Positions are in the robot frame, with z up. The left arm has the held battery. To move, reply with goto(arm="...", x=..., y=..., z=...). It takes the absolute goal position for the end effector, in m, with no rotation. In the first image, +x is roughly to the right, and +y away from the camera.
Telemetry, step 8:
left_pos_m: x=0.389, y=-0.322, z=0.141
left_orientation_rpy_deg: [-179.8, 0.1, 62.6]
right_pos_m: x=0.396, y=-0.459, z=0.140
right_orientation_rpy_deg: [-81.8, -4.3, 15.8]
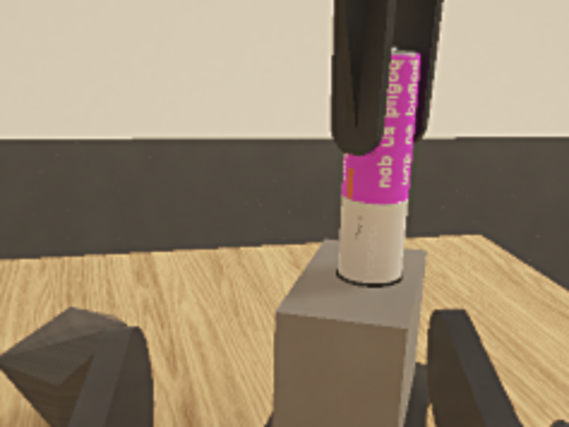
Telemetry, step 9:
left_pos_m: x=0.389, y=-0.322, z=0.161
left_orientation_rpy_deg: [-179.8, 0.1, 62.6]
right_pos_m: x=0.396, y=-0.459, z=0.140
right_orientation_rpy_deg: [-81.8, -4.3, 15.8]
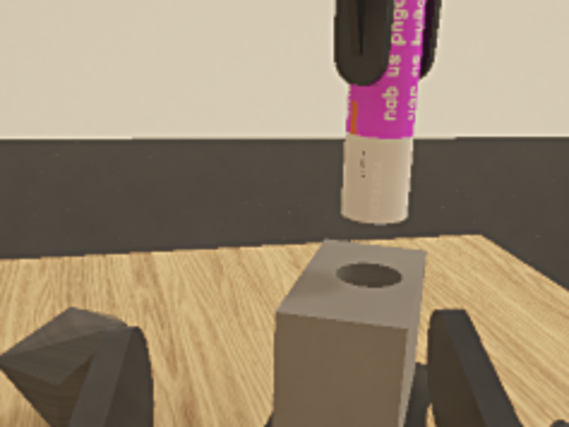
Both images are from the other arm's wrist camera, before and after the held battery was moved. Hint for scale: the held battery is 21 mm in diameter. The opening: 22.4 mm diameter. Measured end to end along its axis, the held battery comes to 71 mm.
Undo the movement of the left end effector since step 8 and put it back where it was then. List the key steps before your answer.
Now at x=0.389, y=-0.322, z=0.161
Move by x=0.000, y=0.000, z=-0.020
x: 0.389 + 0.000 = 0.389
y: -0.322 + 0.000 = -0.322
z: 0.161 - 0.020 = 0.141
Answer: goto(arm="left", x=0.389, y=-0.322, z=0.141)
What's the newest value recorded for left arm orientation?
[-179.8, 0.1, 62.6]
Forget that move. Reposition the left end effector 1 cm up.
goto(arm="left", x=0.389, y=-0.322, z=0.171)
